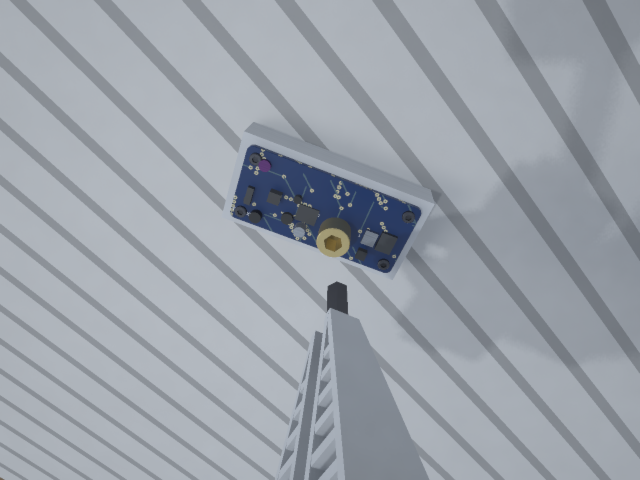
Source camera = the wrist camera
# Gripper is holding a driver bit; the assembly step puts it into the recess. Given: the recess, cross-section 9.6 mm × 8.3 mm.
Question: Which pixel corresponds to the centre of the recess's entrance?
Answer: (333, 243)

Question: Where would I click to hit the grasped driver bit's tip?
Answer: (337, 289)

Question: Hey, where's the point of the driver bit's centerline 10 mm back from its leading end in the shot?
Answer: (337, 304)

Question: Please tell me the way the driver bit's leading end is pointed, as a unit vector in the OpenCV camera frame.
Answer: [0.03, -0.51, 0.86]

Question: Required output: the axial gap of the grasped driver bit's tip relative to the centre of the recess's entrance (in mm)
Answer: 34.2

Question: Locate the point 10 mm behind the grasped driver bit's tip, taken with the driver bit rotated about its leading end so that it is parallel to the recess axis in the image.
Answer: (335, 304)

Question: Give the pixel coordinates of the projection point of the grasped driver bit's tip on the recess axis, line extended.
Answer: (325, 284)

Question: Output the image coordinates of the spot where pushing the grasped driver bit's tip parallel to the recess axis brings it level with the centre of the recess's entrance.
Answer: (343, 248)

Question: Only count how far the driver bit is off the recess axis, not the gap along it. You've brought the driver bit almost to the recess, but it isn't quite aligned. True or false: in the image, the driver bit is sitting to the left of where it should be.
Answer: False

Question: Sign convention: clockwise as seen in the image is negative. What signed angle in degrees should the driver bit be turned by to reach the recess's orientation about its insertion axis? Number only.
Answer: 6

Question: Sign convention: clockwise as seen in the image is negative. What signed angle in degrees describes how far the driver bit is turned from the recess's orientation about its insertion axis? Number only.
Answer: -6

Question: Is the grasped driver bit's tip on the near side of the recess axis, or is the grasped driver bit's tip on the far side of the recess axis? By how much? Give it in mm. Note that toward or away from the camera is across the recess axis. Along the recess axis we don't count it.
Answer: 1.7 mm to the far side

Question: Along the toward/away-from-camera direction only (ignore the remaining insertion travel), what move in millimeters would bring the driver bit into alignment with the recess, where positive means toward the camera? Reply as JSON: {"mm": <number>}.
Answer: {"mm": 1.7}

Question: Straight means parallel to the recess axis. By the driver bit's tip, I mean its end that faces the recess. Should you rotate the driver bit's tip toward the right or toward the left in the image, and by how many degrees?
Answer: Toward the right, 5°

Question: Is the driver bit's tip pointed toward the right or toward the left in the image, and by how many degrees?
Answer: Toward the left, 5°
